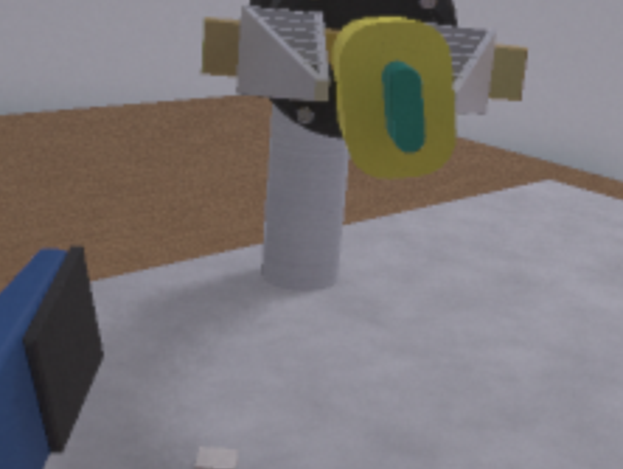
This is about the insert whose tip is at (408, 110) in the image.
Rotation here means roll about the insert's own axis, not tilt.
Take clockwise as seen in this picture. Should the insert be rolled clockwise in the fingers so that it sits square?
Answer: yes
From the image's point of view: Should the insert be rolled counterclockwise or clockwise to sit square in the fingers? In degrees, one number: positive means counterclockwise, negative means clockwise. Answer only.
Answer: -10
